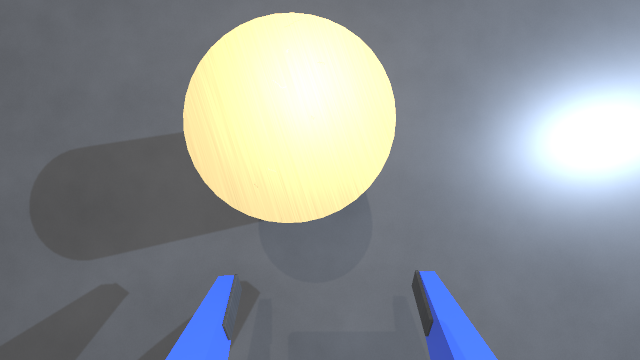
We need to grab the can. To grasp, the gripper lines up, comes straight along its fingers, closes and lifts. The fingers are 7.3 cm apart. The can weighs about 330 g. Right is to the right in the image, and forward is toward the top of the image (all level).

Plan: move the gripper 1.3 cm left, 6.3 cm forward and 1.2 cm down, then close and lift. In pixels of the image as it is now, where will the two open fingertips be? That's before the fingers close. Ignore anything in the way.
(221, 138) and (376, 134)

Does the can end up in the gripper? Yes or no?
Yes

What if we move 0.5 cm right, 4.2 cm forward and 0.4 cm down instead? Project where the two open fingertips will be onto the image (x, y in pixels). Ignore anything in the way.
(256, 182) and (421, 178)

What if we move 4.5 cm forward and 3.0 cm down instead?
(256, 179) and (396, 175)
